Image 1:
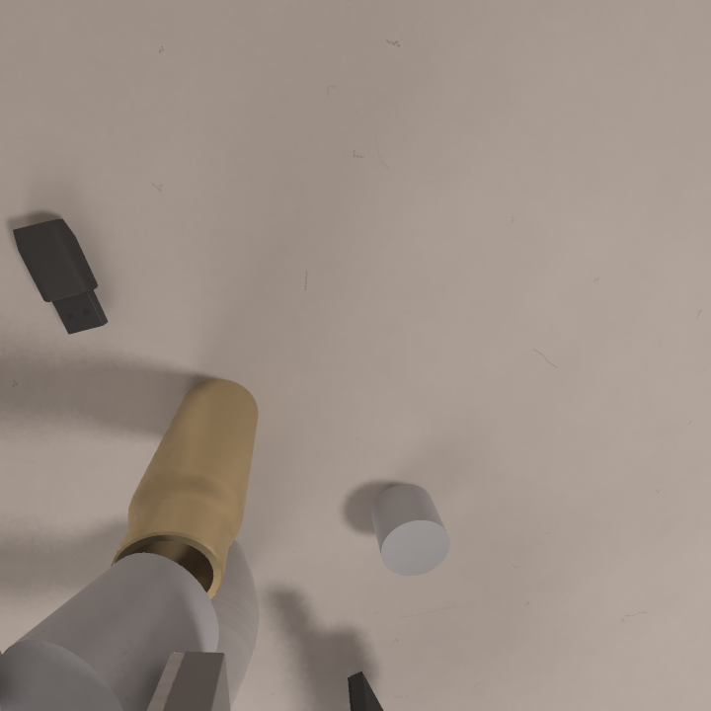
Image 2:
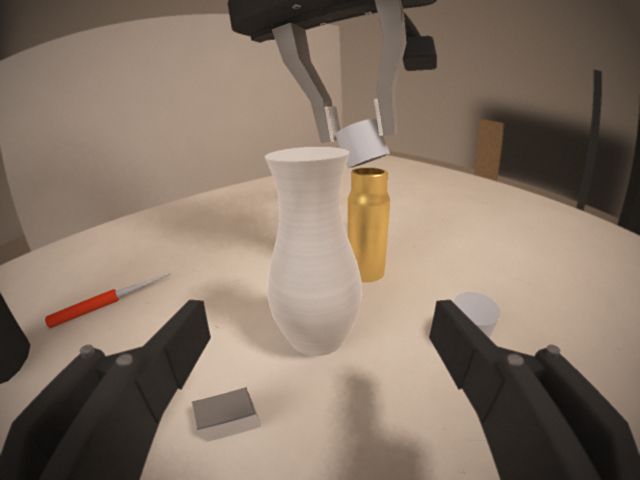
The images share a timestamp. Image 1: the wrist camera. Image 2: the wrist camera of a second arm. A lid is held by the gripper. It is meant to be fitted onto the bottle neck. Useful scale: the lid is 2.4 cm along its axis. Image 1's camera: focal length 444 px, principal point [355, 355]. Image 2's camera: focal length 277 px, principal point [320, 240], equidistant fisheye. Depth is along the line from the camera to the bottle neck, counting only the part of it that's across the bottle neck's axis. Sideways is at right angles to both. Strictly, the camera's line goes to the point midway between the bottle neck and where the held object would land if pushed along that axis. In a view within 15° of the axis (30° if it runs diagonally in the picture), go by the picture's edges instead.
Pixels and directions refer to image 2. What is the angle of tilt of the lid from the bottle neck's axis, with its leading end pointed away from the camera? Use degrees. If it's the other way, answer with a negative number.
-14.6

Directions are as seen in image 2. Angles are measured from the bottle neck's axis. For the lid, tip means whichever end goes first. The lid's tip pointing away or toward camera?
toward

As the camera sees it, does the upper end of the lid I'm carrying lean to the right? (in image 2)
No

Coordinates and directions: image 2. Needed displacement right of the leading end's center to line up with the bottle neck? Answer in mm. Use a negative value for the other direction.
0.5

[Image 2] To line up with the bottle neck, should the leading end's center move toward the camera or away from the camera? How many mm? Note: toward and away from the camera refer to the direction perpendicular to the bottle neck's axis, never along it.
away, 2.6 mm

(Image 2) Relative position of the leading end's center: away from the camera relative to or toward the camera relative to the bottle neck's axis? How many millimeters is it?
toward, 2.6 mm
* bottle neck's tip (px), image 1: [167, 576]
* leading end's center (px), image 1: [160, 613]
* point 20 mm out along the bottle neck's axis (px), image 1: [139, 663]
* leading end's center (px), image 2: [369, 161]
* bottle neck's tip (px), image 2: [369, 171]
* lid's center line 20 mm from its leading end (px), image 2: [357, 132]
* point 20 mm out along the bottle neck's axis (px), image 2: [369, 141]
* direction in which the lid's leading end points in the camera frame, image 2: [0.35, 0.92, 0.15]
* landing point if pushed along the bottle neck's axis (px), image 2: [368, 171]
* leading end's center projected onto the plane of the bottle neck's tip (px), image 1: [169, 585]
